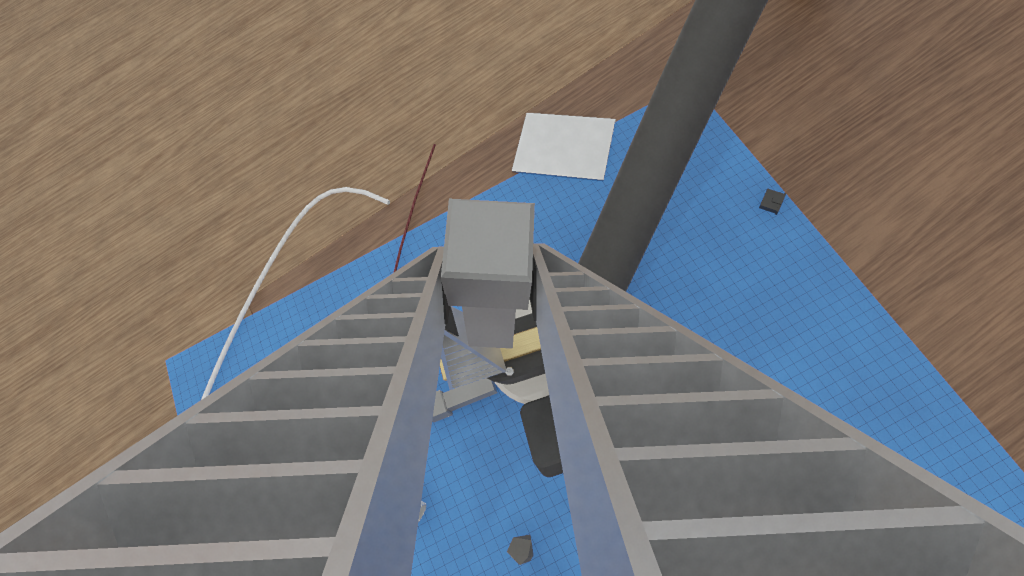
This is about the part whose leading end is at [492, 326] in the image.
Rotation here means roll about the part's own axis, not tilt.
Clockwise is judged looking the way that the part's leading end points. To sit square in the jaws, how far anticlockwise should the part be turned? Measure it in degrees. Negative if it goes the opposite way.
+5.4
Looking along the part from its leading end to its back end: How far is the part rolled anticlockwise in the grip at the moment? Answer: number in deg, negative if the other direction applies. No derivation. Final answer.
+5.4
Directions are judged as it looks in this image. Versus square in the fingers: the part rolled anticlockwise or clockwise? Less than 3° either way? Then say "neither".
clockwise
